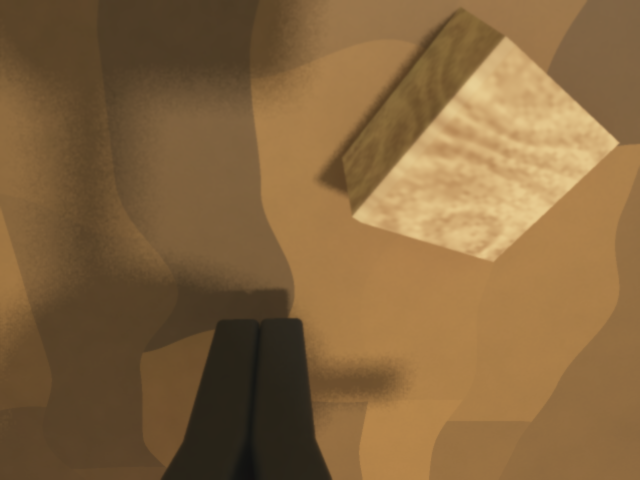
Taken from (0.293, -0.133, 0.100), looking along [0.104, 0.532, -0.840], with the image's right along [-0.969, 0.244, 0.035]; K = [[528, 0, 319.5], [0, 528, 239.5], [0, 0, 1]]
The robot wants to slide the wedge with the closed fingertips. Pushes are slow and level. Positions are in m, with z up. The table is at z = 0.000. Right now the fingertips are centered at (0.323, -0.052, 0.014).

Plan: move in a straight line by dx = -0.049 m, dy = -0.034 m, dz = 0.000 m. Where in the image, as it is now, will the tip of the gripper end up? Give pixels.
(463, 175)

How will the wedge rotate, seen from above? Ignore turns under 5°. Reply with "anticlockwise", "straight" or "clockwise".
straight

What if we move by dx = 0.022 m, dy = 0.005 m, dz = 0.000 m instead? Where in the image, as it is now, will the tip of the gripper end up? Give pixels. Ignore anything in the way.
(176, 390)

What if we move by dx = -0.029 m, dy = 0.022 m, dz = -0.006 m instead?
(400, 377)

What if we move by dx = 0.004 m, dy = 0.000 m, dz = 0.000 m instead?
(245, 361)
